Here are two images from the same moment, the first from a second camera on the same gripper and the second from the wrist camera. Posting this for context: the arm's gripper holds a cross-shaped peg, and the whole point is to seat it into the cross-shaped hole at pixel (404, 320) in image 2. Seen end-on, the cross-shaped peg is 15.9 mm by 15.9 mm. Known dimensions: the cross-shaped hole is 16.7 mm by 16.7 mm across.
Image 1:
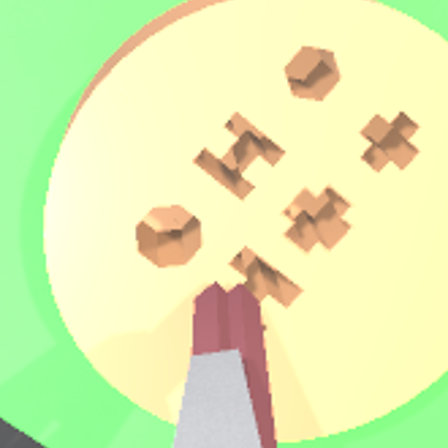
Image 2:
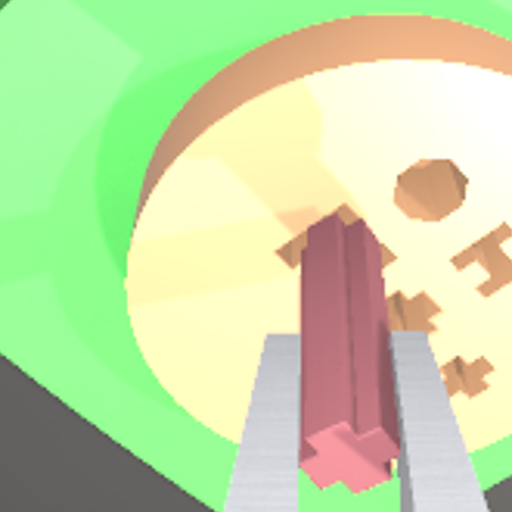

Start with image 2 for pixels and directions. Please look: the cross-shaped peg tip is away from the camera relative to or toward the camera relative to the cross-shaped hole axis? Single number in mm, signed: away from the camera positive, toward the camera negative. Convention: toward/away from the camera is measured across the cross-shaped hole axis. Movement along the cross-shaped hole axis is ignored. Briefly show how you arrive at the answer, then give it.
Image 2: leading end at (340, 245), cross-shaped hole at (404, 320)
Image 1: leading end at (225, 309), cross-shaped hole at (318, 221)
Let g be the gap along the axis, d the offset away from image 2's camera, and s the offset to the right in image 2
s ≈ -11.8 mm
In image 2 it looks -19.2 mm out along the axis: 0.66 g + 0.75 d + 0.03 s = -19.2
In image 1 it looks -30.9 mm across the axis (right is positive): 0.99 d + 0.15 s = -30.9
Solving: g = 4.9 mm, d = -29.4 mm
Answer: -29.4

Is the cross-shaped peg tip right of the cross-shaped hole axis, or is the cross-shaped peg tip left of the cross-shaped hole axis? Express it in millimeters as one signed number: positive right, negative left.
-11.8

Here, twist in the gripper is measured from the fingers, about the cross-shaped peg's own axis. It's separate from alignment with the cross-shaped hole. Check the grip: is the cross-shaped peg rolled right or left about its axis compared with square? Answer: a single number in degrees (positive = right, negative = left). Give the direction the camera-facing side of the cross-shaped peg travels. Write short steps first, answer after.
Across its leading end, its midline runs from (309, 261) to (371, 229)
Square in the fingers, that would run from (304, 245) to (376, 245)
So it's rolled about 32° left
Answer: -32

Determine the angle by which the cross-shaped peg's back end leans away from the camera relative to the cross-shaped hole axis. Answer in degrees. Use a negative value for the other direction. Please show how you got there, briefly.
If it were straight, the cross-shaped peg would be seen about 36° from end-on
It's seen about 32° from end-on
Its back end leans 36 - 32 = 4° toward the camera, so its leading end points away from the camera
Answer: -4

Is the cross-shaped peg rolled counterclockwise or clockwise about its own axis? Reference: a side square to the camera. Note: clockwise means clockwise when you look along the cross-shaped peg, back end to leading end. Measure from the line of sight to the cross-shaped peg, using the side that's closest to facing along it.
Counterclockwise

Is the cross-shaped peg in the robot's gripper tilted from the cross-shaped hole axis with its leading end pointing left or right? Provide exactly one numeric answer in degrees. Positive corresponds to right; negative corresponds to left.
2

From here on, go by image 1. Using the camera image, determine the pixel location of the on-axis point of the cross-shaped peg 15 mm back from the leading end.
(227, 342)

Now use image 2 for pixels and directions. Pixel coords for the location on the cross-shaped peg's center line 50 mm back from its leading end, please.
(346, 392)

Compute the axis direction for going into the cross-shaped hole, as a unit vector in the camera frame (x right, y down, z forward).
[-0.05, -0.43, 0.90]

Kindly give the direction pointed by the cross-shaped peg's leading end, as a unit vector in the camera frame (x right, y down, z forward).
[0.00, -0.36, 0.93]

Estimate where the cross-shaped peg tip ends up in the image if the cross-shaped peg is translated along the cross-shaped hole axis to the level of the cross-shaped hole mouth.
(338, 232)

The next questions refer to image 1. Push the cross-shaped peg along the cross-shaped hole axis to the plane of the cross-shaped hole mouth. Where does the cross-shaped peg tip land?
(224, 300)

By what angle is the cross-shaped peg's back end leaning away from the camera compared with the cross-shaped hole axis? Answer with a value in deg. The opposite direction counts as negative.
2
